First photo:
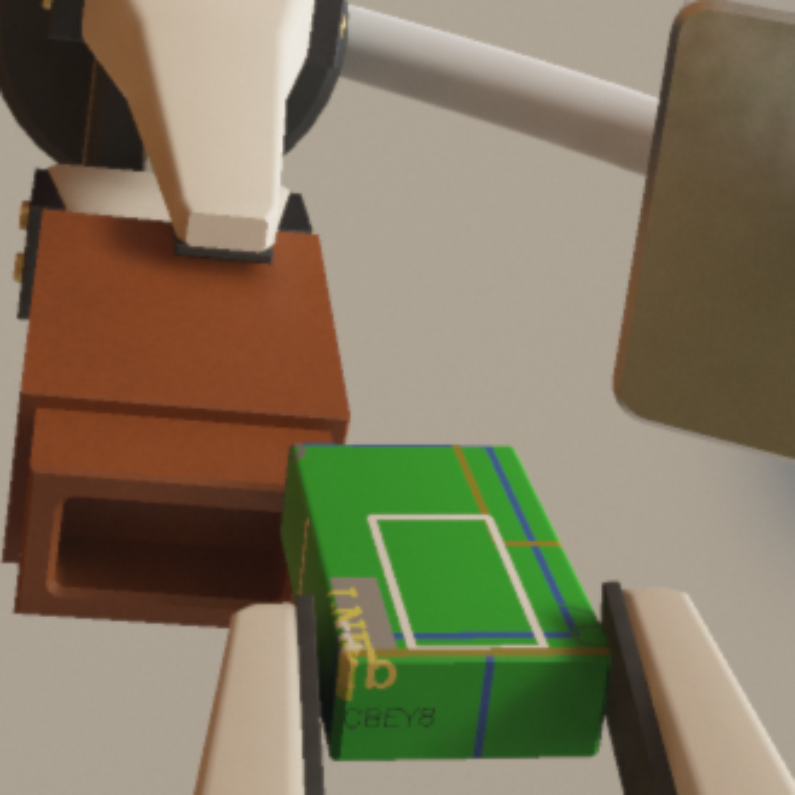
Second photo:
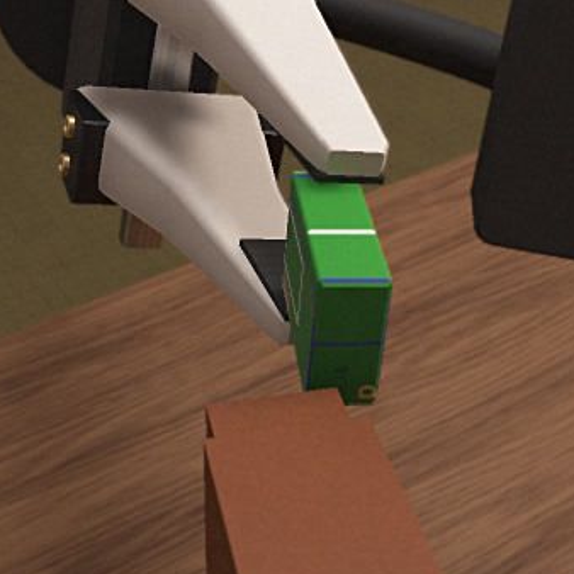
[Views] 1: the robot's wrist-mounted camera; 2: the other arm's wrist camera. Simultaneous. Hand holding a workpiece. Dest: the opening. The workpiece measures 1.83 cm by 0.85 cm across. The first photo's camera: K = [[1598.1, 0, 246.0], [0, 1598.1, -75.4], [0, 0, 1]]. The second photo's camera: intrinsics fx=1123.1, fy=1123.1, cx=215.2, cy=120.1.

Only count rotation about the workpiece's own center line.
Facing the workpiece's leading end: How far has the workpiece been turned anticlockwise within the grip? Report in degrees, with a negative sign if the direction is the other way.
7.8
